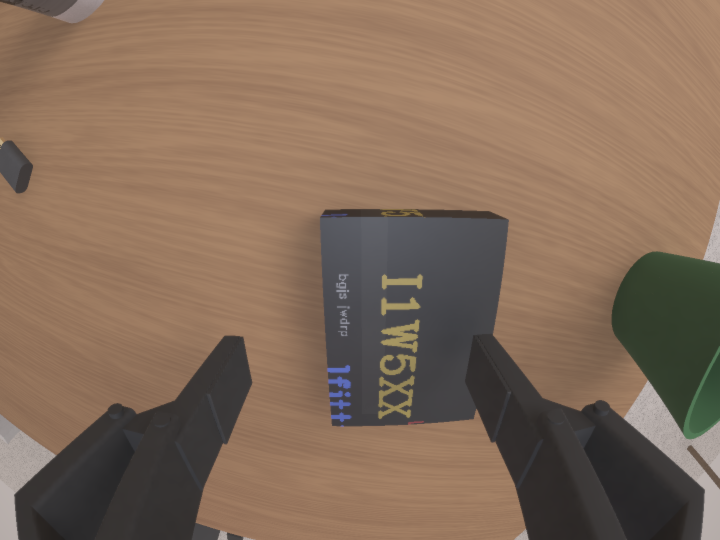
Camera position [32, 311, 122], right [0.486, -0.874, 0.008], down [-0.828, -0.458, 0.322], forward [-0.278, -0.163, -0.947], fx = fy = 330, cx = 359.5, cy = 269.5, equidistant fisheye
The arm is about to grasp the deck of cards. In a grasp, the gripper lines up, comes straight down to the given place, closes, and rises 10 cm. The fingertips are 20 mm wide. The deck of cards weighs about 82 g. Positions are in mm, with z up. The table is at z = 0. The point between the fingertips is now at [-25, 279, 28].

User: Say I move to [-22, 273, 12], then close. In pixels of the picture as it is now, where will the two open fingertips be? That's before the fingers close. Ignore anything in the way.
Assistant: [278, 337] and [474, 334]

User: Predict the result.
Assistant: A finger hits the deck of cards on the way in.
